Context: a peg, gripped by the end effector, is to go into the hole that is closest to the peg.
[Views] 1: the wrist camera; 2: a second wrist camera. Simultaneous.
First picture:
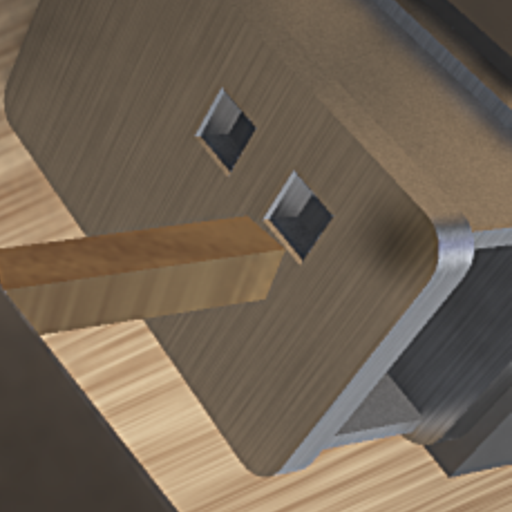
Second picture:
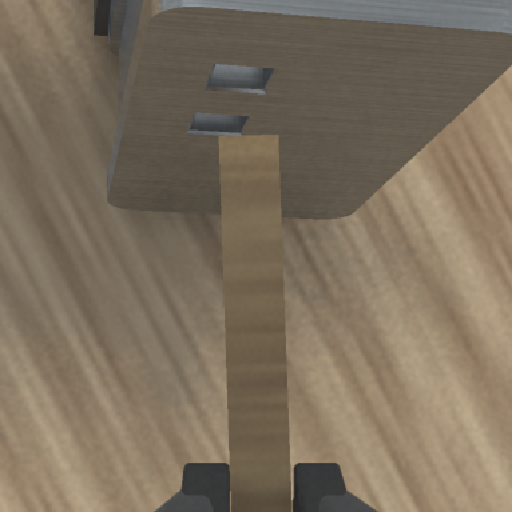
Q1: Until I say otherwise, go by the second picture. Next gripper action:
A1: Roll the peg 10.3 degrees clockwise, as seen from its back end. Shift the peg 0.9 mm left and 5.6 mm to the far side. Then slide it straight in.
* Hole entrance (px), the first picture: [297, 218]
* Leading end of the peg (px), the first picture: [256, 257]
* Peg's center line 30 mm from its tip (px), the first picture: [35, 289]
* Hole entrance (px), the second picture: [240, 79]
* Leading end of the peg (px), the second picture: [248, 145]
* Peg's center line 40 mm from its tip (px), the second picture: [259, 474]
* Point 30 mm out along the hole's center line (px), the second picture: [240, 312]
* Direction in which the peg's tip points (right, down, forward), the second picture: [-0.03, -1.00, 0.07]
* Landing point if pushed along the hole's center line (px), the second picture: [247, 61]
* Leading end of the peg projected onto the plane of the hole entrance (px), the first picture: [324, 249]
